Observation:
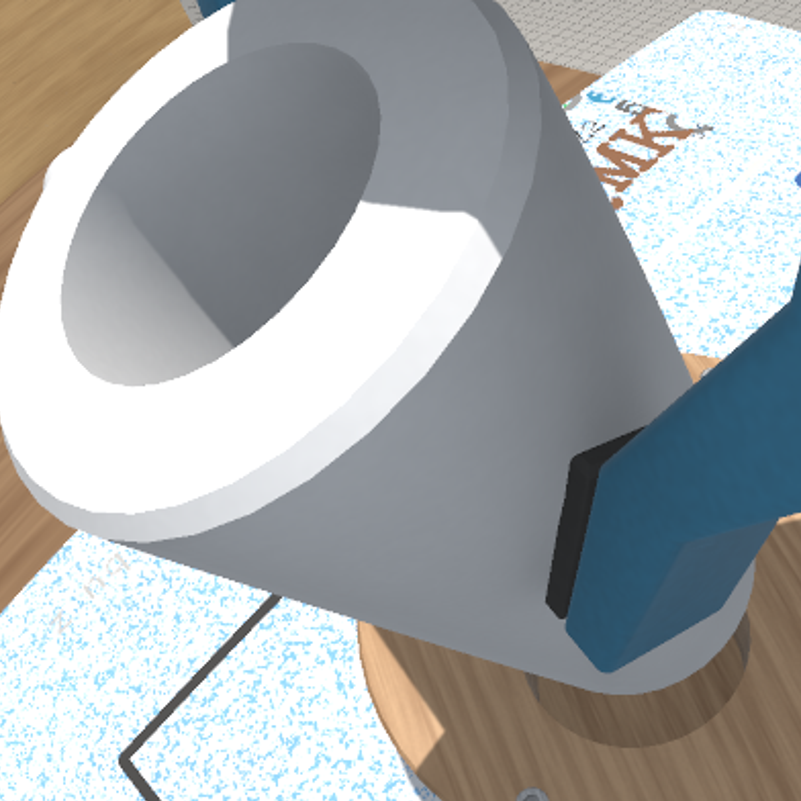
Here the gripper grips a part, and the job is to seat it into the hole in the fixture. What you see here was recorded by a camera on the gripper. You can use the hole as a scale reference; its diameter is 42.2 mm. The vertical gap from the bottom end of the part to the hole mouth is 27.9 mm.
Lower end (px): [624, 563]
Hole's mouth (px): [634, 635]
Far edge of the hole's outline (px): [618, 536]
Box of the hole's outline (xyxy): [520, 535, 750, 747]
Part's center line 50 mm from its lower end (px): [501, 451]
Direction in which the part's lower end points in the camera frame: [0.42, 0.19, 0.89]
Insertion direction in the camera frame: [0.25, 0.45, 0.86]
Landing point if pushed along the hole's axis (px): [636, 637]
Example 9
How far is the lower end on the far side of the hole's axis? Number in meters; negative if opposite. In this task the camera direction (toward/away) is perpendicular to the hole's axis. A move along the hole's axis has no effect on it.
-0.0005
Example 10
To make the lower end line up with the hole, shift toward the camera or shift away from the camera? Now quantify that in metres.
Away, 0.0005 m
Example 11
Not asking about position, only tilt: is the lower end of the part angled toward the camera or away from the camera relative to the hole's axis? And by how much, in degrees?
Away, 14 deg
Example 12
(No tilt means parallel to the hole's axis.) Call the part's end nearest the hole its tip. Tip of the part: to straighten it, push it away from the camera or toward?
Toward
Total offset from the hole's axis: 0.0006 m
